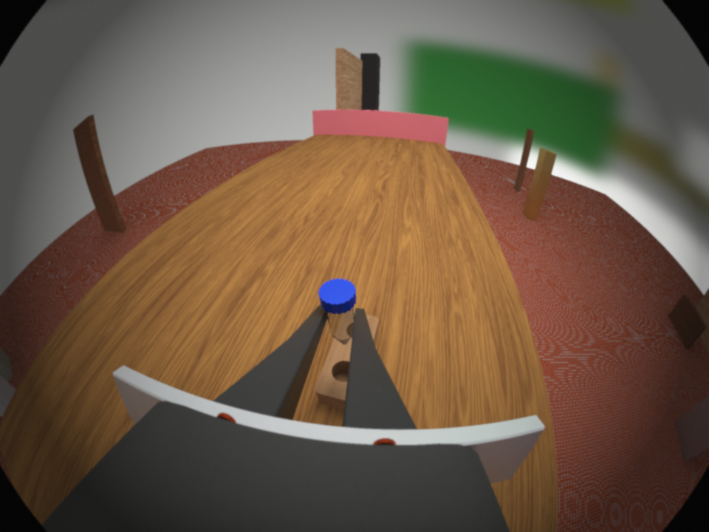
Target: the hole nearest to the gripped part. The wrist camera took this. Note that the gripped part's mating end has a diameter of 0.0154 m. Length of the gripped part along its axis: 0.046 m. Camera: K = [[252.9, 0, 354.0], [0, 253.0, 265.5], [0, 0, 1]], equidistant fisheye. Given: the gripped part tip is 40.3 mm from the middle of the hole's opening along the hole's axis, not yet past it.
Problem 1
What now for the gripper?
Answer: Swing the gripped part's back end 4° right, pivoting on its leading end. Then guide it straight in.
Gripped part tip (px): (344, 342)
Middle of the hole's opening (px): (344, 371)
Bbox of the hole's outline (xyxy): [331, 360, 356, 382]
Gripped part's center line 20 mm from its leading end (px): (341, 323)
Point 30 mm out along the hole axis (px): (343, 350)
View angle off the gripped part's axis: 35°
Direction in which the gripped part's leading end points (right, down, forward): [0.06, 0.79, 0.62]
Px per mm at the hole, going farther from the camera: 1.1
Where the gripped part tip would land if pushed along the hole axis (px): (345, 371)
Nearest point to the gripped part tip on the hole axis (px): (342, 342)
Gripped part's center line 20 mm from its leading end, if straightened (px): (343, 323)
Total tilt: 4°
